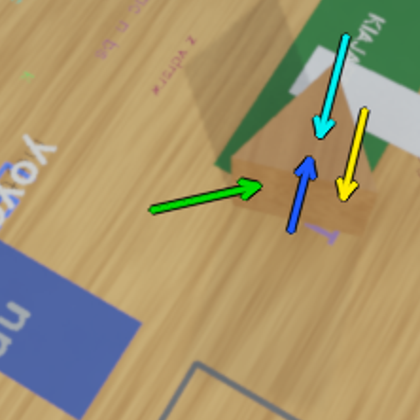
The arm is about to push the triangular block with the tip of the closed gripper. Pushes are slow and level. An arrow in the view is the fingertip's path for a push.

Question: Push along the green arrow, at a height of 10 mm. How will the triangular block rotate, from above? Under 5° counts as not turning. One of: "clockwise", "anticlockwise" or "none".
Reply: none
